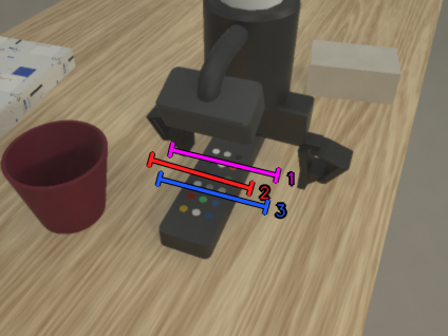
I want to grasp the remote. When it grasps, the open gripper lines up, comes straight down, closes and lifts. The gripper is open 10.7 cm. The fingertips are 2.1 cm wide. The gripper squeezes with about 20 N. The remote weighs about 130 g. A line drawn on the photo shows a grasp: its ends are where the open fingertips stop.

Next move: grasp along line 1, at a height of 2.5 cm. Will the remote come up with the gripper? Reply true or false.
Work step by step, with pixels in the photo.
Open fingertips: (171, 149) and (277, 175)
Way in: clear.
Between the pads: nothing. They close 0.6 cm short of it.
Answer: false
